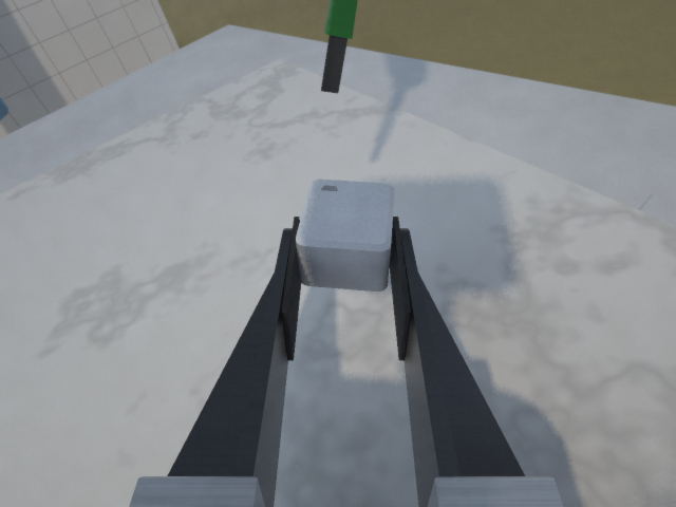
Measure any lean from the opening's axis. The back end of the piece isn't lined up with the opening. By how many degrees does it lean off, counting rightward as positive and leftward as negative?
+11.9°
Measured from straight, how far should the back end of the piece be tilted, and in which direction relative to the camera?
16.5°, toward the camera
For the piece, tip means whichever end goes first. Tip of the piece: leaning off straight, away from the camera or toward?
Toward
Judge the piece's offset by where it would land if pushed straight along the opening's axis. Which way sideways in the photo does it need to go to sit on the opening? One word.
left
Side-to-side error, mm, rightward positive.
1 mm
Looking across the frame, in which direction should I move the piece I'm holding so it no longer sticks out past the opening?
To the left.
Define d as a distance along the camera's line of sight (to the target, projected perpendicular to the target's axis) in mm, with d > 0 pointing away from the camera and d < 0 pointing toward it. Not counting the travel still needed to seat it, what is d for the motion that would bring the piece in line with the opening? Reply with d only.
3
